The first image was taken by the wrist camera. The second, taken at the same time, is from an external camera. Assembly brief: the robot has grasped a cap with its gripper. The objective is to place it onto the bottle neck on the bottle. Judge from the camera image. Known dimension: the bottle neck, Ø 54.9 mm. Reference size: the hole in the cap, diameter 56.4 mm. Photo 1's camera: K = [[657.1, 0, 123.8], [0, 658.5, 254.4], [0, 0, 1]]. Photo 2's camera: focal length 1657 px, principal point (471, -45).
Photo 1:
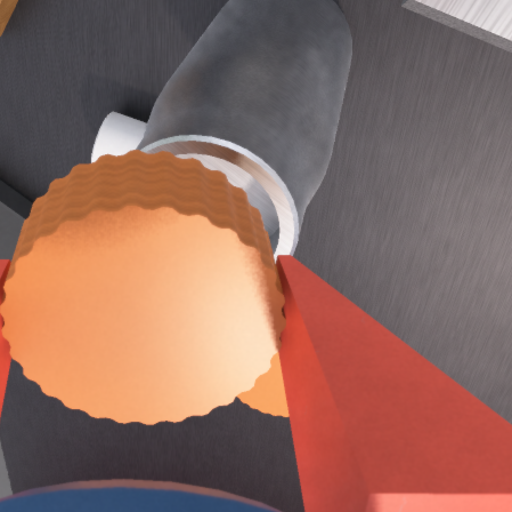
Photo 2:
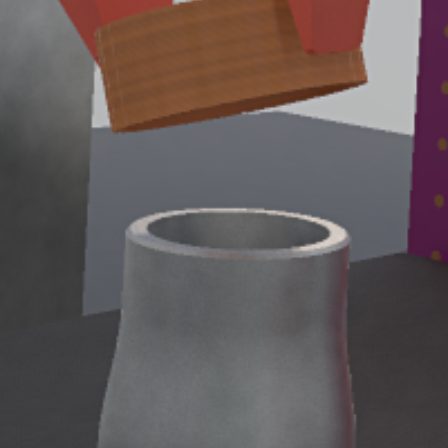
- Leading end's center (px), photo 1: (143, 263)
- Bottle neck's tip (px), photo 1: (200, 224)
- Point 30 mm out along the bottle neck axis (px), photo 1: (170, 289)
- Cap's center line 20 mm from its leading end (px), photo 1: (142, 316)
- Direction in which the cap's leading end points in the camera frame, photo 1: [0.04, -0.57, 0.82]
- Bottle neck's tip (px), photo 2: (239, 229)
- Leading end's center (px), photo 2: (241, 107)
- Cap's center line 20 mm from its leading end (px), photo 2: (226, 25)
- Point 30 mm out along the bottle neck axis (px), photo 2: (246, 108)
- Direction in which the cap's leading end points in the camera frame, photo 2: [0.20, 0.97, -0.12]
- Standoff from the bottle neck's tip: 0.0316 m
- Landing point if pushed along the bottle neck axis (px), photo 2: (234, 238)
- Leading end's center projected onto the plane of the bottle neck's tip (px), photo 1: (178, 197)
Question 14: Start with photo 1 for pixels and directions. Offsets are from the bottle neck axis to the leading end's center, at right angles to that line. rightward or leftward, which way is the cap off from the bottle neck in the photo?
leftward
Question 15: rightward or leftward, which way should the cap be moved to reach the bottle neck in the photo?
rightward
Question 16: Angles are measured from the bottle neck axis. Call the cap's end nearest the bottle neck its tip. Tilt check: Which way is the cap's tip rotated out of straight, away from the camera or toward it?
The tip is rotated 8° away from the camera.
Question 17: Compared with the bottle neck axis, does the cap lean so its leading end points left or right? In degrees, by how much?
Left, 15 deg
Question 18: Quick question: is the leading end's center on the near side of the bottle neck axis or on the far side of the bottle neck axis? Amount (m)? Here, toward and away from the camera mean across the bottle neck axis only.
Near side, 0.0051 m
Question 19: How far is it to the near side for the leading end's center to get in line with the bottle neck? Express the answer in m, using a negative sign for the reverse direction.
-0.0051
